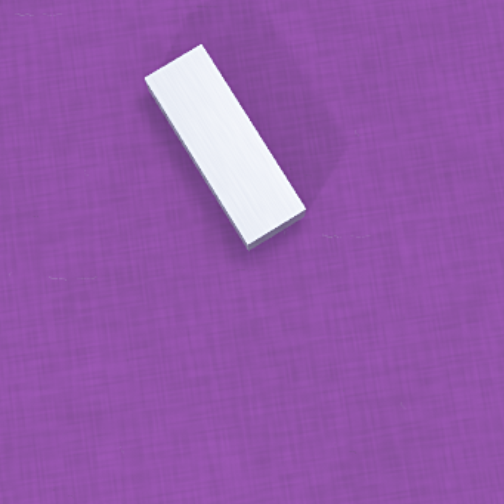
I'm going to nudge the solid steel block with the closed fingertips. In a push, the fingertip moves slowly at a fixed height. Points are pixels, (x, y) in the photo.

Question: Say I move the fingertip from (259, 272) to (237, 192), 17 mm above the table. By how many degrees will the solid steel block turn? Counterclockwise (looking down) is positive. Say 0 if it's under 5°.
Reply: 0
